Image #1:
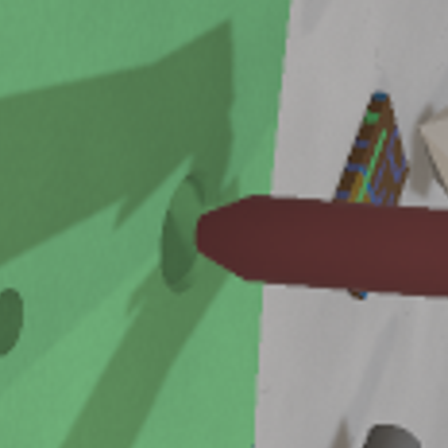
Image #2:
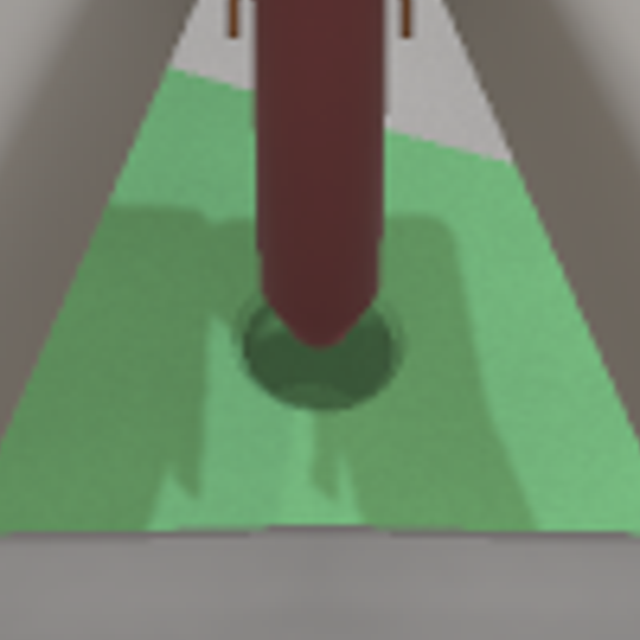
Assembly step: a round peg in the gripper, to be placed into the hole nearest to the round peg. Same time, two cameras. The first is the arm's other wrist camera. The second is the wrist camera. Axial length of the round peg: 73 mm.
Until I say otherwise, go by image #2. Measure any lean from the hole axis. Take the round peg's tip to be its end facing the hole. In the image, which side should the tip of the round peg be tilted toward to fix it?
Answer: Left
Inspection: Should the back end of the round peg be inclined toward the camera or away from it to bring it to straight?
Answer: The back end should be inclined 7° toward the camera.
